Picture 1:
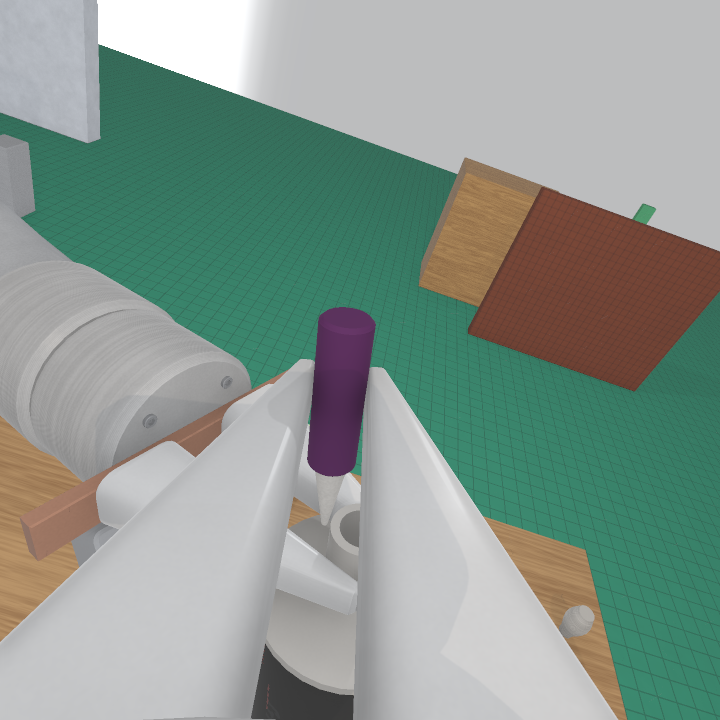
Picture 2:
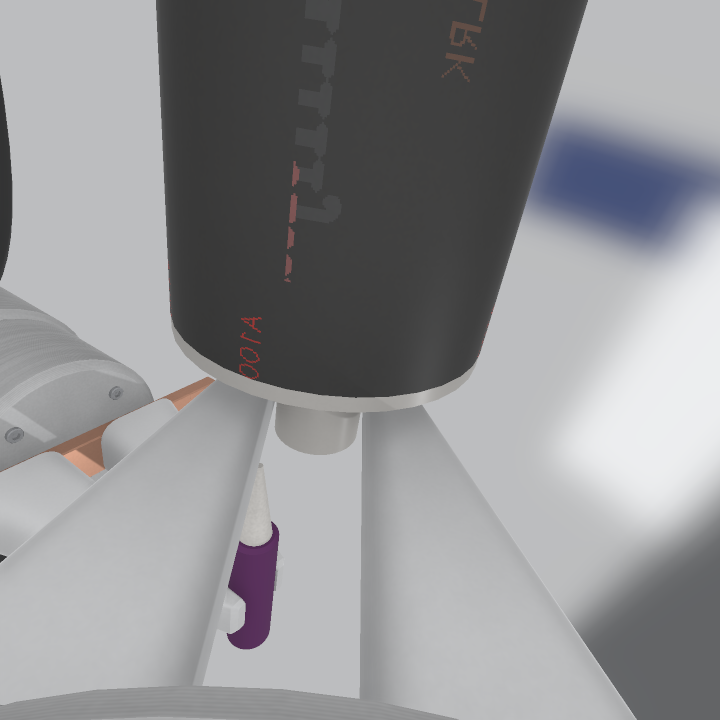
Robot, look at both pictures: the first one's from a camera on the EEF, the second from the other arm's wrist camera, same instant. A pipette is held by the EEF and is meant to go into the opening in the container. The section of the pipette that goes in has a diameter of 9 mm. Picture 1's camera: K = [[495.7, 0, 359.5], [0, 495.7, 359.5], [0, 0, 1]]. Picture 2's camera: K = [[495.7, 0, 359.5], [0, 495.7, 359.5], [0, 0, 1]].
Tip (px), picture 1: (324, 522)
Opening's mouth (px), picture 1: (363, 528)
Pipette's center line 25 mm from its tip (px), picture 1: (332, 455)
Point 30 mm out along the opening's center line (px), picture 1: (377, 453)
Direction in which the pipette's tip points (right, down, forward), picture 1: [-0.11, 0.86, 0.49]
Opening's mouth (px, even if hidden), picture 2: (316, 427)
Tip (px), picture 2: (259, 465)
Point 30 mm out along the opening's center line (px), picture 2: (304, 514)
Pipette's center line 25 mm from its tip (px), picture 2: (254, 538)
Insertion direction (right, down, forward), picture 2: [0.15, -0.86, -0.49]
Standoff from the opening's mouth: 0.83 cm
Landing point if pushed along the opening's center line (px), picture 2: (261, 438)
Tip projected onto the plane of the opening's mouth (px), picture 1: (321, 542)

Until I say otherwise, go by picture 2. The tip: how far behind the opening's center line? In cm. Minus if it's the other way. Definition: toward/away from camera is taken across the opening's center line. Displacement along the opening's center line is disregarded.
-0.55

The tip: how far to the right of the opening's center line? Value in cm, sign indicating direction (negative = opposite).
-1.26

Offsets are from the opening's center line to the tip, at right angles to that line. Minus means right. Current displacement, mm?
12.6 mm

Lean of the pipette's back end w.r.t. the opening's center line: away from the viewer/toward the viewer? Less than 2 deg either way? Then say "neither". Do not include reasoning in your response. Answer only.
neither

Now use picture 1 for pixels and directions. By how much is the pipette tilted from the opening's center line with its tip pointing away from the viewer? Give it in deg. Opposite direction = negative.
-1

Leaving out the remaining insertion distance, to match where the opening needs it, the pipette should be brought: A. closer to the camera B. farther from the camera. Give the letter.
B

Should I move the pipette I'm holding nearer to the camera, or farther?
I should move it farther.

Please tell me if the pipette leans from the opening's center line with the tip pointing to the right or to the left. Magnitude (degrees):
1 deg right
